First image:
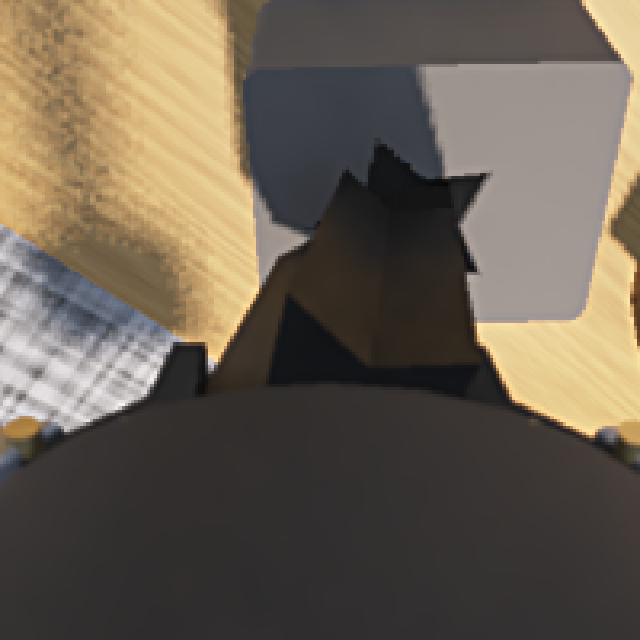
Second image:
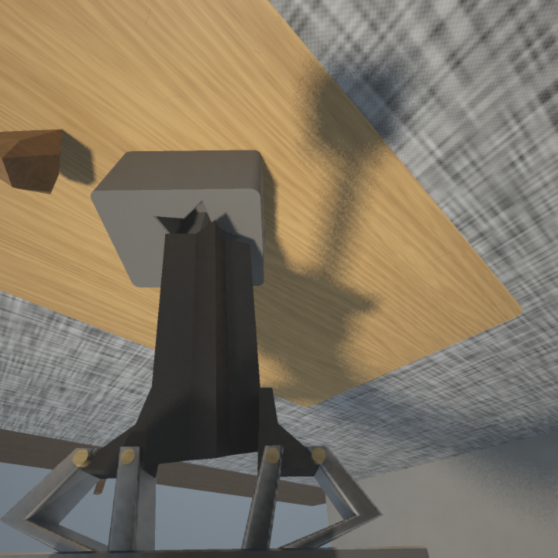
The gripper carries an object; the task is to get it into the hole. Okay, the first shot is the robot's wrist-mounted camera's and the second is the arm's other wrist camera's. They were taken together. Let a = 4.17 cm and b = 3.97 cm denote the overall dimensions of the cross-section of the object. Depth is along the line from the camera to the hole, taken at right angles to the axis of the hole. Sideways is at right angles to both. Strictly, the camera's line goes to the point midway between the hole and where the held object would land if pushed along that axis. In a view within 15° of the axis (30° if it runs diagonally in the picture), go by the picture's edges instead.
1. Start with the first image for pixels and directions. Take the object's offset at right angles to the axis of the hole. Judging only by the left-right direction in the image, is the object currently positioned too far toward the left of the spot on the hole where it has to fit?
Yes
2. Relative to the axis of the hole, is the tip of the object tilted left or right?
right
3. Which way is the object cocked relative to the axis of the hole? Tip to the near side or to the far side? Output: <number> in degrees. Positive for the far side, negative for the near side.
+18
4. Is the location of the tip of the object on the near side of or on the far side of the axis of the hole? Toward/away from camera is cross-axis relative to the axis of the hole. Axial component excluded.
far side
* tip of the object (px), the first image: [372, 260]
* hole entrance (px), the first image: [405, 227]
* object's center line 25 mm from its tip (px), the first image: [366, 291]
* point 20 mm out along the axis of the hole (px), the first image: [411, 272]
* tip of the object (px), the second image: [207, 246]
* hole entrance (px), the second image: [196, 237]
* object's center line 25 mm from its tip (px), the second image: [207, 290]
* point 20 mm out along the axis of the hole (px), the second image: [189, 261]
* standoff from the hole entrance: 11.1 mm
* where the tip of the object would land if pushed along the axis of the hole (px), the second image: [210, 234]
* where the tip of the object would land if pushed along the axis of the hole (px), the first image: [371, 235]
